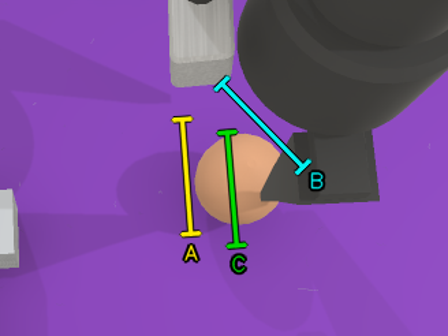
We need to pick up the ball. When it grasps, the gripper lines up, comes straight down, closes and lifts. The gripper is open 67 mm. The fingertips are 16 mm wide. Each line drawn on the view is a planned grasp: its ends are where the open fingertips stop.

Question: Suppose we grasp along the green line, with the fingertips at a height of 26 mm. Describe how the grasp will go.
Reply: It's held firmly, and lifts cleanly.
